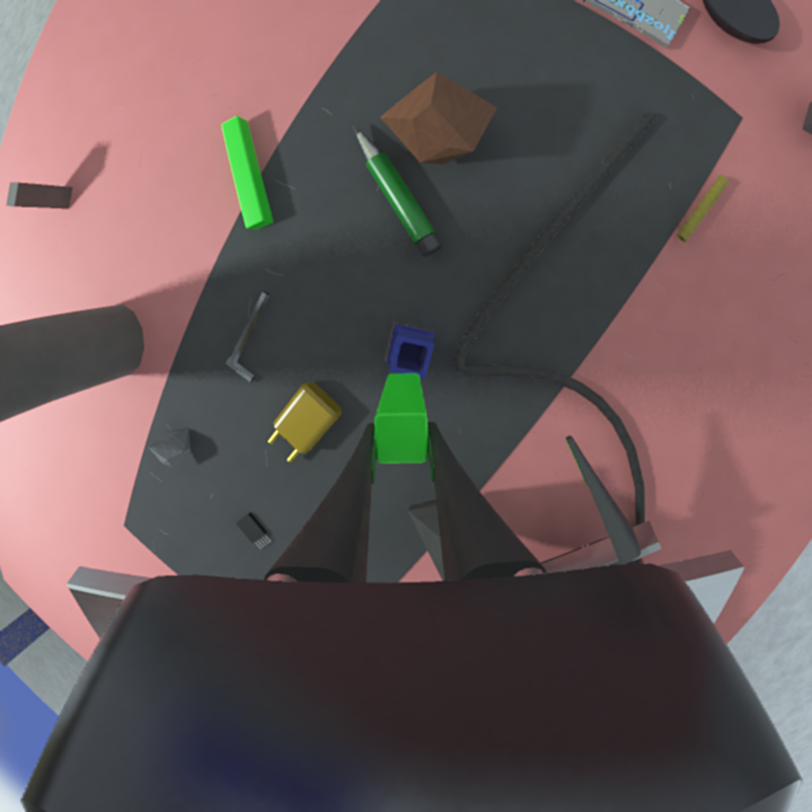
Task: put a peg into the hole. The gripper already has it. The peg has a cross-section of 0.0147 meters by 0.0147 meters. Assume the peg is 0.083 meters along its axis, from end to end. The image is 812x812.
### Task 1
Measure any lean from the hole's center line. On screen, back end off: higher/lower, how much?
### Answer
Higher, 7°

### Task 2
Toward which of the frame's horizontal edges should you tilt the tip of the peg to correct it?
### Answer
Toward the top edge

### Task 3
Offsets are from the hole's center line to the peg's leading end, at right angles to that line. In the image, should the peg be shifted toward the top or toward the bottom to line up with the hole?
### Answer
Toward the top

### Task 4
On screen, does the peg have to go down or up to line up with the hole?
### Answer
Up

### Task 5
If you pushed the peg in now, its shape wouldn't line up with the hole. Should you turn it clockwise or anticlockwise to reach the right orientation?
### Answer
Turn it clockwise.

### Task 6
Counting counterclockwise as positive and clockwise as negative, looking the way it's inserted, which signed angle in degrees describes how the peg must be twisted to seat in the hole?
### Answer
-15°

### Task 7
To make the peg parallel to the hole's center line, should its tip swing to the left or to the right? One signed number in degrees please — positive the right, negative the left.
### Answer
-1

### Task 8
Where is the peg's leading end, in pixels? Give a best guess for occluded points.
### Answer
x=403, y=389

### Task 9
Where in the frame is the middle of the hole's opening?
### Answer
x=411, y=357

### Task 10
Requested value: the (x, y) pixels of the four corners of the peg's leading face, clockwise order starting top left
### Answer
x=388, y=375, x=418, y=374, x=418, y=403, x=389, y=403

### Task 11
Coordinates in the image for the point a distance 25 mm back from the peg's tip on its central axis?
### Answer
x=403, y=399

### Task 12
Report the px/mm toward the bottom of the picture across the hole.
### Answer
1.8

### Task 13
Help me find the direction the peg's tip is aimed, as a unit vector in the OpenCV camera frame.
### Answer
[0.00, -0.21, 0.98]

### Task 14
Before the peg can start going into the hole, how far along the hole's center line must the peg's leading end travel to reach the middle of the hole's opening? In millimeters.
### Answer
Hard to tell from nearly end-on: roughly 21 to 47 mm. A side view would settle it.

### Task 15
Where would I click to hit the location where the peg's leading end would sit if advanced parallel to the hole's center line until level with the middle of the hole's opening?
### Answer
x=402, y=366

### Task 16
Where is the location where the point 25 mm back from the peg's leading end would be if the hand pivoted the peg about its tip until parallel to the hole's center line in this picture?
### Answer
x=404, y=406
